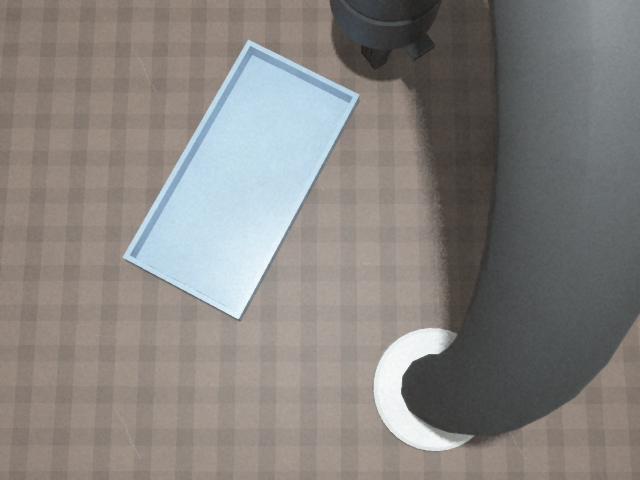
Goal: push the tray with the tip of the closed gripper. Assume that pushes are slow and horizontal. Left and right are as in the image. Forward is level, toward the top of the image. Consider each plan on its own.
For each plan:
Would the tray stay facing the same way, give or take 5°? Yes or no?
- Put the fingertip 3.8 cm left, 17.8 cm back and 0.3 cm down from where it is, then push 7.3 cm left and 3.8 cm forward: No
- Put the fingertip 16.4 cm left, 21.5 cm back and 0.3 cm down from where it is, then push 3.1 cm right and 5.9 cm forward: Yes
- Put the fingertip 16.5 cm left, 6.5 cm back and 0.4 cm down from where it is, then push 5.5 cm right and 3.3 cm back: Yes
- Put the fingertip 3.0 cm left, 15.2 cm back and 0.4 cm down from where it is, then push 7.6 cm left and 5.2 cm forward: Yes
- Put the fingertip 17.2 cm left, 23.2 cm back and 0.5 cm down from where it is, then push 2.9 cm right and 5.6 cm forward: Yes
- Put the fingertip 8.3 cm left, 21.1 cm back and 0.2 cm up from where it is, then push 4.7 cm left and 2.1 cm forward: No
